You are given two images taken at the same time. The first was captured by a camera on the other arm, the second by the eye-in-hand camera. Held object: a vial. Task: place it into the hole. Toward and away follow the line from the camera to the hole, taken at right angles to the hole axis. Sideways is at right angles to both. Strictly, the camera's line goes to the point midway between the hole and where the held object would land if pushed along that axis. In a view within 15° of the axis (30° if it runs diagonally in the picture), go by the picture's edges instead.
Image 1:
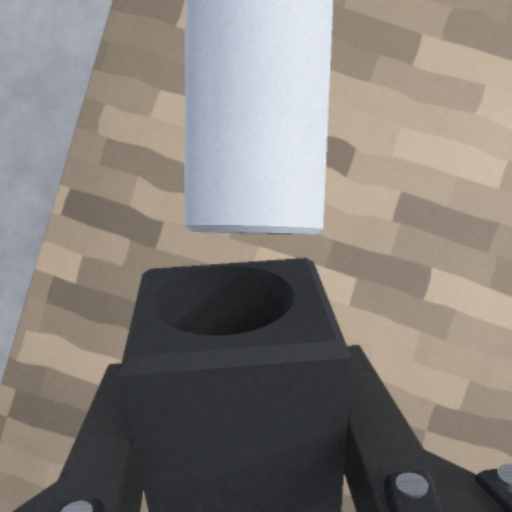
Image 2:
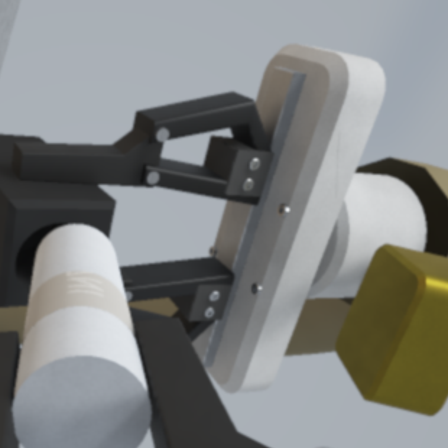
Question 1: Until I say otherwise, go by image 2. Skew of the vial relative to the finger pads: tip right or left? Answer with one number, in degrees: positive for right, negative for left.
1

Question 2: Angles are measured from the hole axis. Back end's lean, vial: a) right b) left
b

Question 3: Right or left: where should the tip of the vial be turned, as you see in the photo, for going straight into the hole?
left

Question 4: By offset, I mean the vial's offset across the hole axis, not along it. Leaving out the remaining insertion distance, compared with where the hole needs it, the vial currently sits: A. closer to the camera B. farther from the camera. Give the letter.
A

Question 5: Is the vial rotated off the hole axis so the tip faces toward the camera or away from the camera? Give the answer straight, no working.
Away
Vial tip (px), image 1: (253, 233)
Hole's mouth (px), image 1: (224, 297)
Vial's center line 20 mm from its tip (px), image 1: (256, 114)
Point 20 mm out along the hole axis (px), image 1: (216, 195)
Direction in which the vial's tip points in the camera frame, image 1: [-0.02, 0.99, 0.15]
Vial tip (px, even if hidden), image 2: (75, 262)
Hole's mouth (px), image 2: (54, 261)
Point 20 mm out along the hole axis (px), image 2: (78, 291)
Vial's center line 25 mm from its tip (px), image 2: (77, 294)
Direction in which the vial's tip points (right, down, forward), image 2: [-0.05, -0.38, 0.92]
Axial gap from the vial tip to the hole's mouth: 13.0 mm
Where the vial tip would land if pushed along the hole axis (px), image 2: (60, 243)
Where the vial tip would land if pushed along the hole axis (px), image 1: (256, 297)
